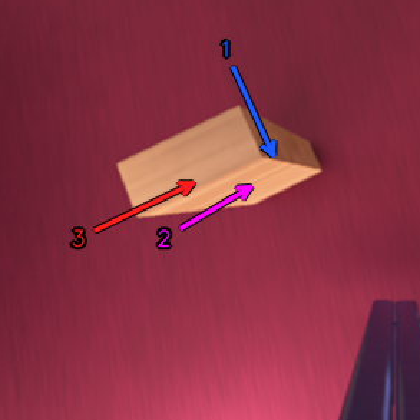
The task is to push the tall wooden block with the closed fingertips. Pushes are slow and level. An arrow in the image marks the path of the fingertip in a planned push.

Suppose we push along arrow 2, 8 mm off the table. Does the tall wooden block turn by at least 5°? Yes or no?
No
